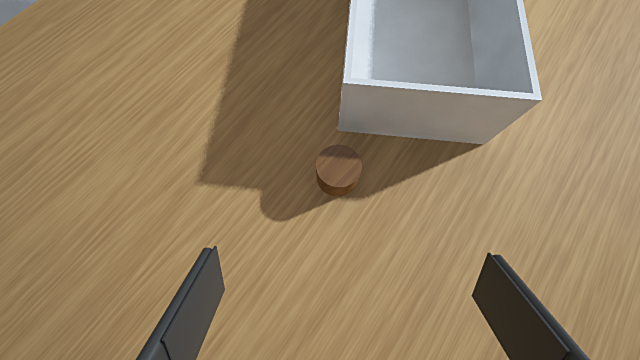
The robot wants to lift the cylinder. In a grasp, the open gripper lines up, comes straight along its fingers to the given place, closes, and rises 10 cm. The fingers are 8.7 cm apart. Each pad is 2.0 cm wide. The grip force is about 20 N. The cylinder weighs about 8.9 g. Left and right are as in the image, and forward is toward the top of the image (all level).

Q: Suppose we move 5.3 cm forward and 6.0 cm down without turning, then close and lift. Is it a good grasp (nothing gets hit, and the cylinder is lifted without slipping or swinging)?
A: No
